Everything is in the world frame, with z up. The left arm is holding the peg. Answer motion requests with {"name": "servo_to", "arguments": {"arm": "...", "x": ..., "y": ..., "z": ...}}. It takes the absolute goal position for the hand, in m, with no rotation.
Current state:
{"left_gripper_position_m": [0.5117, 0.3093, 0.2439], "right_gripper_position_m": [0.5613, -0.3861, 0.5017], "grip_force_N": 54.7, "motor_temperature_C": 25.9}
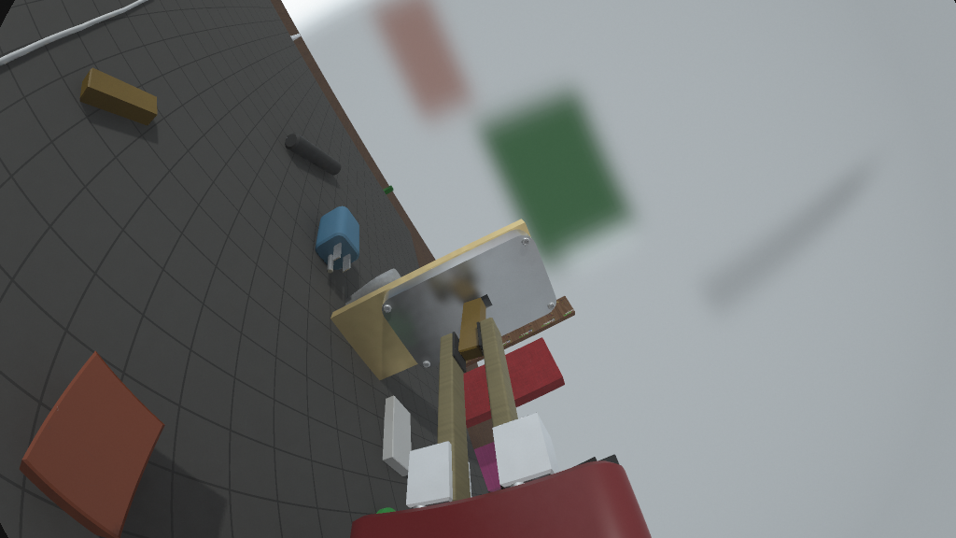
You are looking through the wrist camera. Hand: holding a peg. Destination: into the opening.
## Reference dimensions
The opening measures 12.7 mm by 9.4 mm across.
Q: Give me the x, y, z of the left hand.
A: [0.5117, 0.3093, 0.2439]

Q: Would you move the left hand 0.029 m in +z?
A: {"name": "servo_to", "arguments": {"arm": "left", "x": 0.5117, "y": 0.3093, "z": 0.2729}}
